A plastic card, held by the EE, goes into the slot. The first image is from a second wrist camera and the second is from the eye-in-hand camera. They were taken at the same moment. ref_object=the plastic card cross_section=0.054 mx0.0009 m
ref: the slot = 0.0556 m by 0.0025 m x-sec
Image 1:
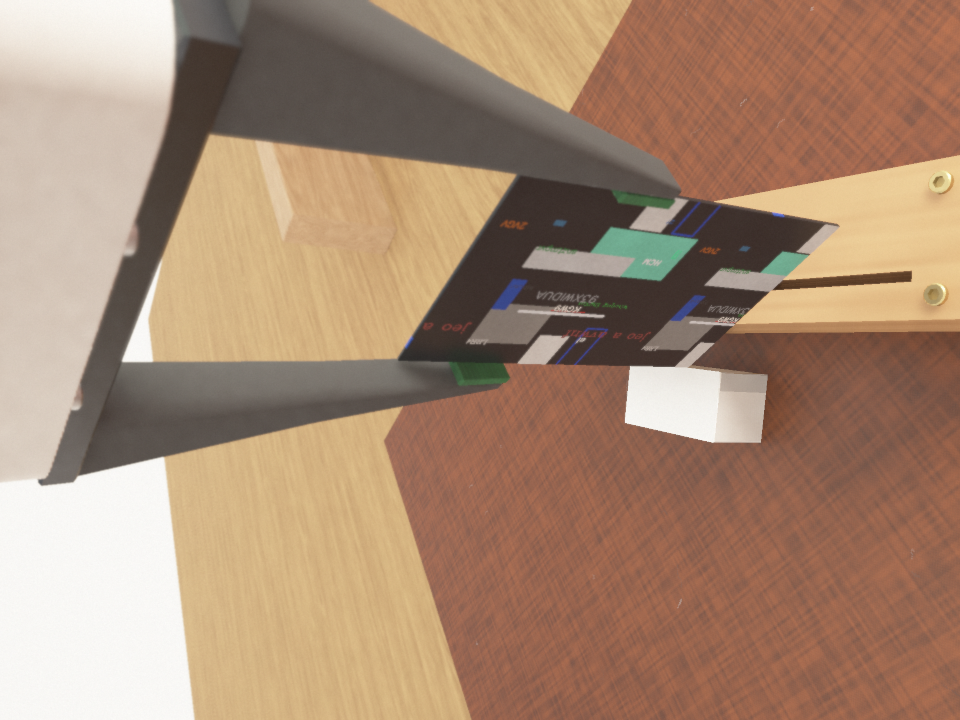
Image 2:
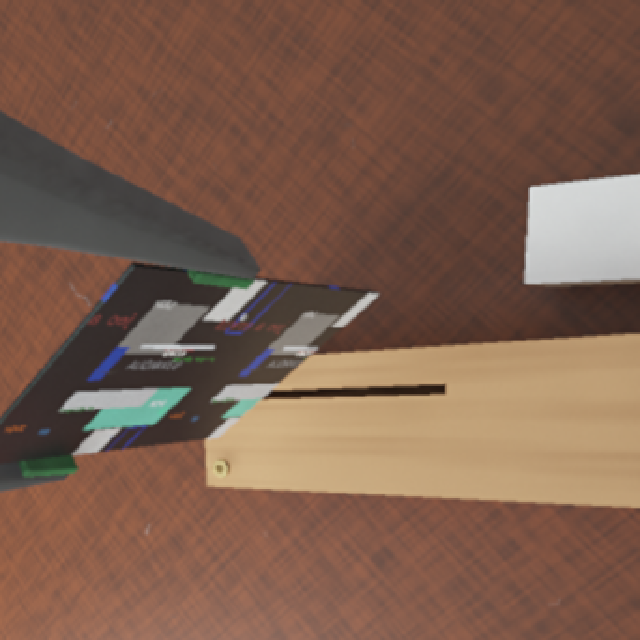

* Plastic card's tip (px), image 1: [756, 302]
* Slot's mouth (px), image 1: [806, 283]
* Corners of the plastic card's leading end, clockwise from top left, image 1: [690, 361], [833, 228], [835, 231], [692, 364]
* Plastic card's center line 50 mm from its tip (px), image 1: [599, 288]
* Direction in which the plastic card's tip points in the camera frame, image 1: [0.84, 0.02, 0.54]
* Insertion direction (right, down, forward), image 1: [0.85, 0.05, 0.52]
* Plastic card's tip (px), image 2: [291, 370]
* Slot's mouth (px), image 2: [333, 392]
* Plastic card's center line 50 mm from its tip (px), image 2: [165, 373]
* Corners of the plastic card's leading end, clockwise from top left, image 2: [219, 432], [372, 295], [374, 298], [221, 435]
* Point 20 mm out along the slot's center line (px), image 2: [295, 397]
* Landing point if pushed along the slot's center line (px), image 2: [328, 367]
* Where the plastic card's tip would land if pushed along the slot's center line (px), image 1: [808, 308]
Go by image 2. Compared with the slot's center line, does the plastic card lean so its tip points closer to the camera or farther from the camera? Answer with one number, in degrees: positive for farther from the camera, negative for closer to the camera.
-1.0
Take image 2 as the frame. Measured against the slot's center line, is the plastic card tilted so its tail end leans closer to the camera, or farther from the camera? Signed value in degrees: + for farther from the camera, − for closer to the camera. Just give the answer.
+1.0
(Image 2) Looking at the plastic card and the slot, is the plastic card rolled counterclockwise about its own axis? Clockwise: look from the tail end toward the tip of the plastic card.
Yes
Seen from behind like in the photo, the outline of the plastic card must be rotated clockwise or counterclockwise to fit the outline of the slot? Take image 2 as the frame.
clockwise
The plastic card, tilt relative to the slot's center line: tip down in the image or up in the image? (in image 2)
Down
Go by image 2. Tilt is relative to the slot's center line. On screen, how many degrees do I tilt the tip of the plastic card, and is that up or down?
1.6°, up
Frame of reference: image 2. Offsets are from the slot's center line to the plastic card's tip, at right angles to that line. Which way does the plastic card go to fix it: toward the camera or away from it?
Toward the camera, 1 mm.
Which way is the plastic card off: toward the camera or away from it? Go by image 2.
Away from the camera, 1 mm.
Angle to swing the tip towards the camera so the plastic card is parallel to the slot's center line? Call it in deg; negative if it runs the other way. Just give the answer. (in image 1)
+1.3
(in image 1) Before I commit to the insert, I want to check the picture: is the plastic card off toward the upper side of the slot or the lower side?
It's off toward the lower side in the picture.
